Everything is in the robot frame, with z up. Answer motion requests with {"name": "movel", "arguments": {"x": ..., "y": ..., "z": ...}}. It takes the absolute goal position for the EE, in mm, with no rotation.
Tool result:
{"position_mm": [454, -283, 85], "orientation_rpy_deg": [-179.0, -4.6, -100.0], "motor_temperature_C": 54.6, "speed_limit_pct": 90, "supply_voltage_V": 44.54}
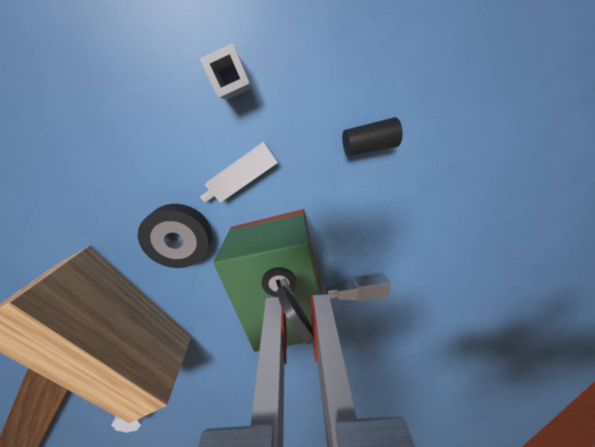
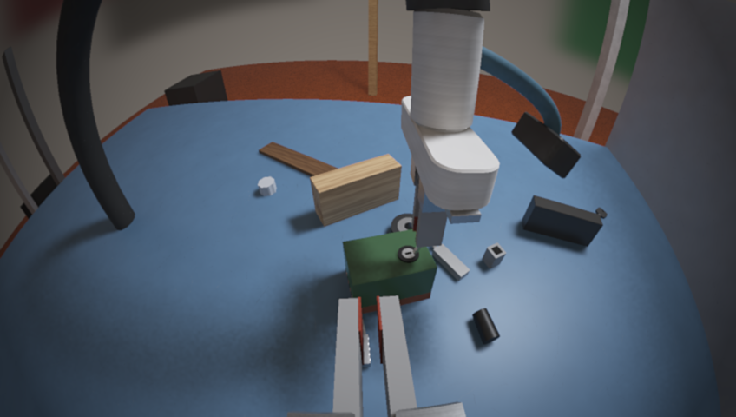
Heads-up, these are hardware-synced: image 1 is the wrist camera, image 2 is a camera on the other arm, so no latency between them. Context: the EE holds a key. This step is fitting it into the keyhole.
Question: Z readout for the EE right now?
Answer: 85 mm
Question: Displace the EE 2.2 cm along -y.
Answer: {"name": "movel", "arguments": {"x": 454, "y": -305, "z": 85}}
